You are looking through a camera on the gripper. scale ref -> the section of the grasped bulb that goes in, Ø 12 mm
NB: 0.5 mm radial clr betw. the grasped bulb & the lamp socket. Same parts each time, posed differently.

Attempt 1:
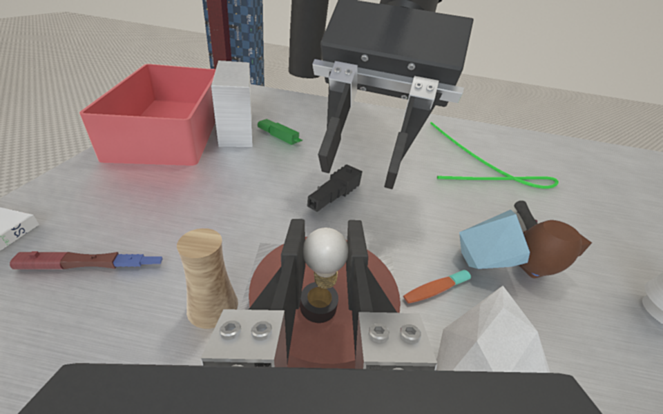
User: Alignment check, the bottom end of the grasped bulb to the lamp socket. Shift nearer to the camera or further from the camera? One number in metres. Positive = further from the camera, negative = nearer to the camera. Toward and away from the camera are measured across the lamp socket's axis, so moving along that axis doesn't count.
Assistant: -0.004
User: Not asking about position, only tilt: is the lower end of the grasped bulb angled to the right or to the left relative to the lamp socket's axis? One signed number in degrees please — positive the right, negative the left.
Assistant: 5
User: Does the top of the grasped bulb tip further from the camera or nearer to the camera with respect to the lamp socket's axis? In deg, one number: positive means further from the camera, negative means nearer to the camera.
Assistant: -10
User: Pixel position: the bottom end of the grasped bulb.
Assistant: (325,278)
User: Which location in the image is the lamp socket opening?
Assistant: (319,296)
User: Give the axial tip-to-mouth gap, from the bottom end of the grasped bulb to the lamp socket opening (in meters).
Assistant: 0.011

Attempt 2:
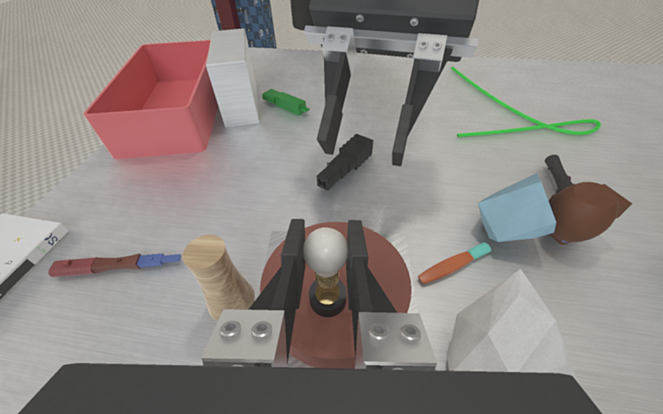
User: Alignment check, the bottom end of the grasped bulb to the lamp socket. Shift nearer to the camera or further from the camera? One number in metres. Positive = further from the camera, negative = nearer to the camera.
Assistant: -0.003
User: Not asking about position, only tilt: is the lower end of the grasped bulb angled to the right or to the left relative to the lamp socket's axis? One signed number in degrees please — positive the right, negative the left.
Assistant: 0
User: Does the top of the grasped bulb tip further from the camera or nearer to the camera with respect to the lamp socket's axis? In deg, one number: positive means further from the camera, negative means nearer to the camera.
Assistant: 0
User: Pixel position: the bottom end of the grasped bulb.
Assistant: (327,278)
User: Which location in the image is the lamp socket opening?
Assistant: (327,292)
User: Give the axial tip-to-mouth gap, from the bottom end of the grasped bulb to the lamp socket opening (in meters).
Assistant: 0.009
